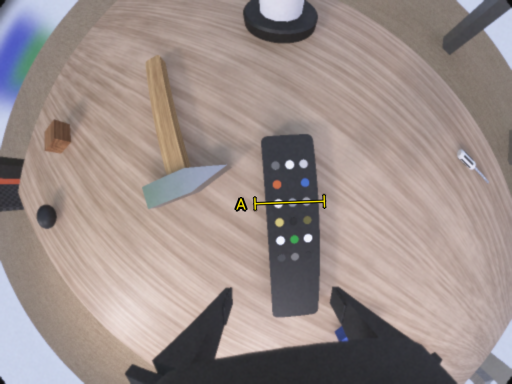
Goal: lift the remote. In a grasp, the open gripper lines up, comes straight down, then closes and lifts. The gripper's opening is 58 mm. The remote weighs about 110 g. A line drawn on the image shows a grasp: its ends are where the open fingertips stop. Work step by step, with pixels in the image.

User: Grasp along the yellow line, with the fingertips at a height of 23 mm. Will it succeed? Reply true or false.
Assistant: Open fingertips: (255, 203) and (324, 201)
Way in: clear.
Between the pads: nothing. They close 4 mm short of it.
Answer: false
